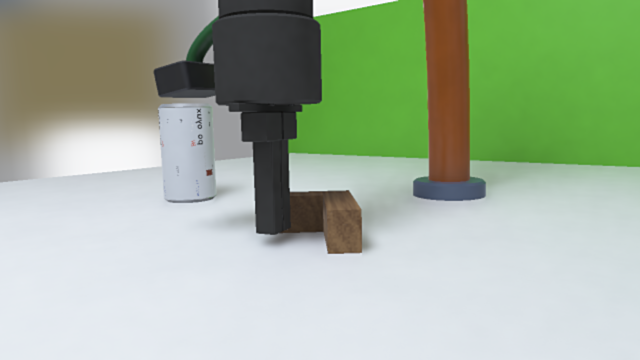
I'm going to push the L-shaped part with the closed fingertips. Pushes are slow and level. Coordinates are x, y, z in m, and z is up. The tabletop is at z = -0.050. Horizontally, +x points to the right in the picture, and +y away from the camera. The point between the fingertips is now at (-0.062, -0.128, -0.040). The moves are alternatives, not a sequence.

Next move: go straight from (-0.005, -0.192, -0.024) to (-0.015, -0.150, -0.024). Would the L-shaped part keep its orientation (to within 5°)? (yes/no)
yes

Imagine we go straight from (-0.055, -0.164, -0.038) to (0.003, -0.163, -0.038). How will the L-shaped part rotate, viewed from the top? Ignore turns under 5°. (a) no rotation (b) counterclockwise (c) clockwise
b

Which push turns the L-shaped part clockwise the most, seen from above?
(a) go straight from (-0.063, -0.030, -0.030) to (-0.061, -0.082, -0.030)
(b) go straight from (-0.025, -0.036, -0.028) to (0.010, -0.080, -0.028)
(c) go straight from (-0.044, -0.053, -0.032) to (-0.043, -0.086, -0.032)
(b)

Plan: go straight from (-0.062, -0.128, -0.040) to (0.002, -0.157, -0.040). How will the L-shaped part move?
It slides, and turns counterclockwise by about 25° (seen from above).

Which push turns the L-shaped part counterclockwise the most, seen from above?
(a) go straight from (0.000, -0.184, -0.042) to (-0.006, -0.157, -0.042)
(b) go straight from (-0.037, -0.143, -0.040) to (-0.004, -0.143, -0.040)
(b)

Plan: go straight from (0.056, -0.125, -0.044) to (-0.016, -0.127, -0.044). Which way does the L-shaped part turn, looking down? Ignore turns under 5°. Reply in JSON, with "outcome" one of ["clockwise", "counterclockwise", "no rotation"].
{"outcome": "clockwise"}

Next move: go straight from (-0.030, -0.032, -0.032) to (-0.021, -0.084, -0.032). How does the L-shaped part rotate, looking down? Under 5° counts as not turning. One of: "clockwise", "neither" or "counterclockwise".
neither

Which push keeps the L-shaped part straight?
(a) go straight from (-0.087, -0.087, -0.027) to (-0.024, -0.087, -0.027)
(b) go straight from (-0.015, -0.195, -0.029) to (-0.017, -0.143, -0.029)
(b)
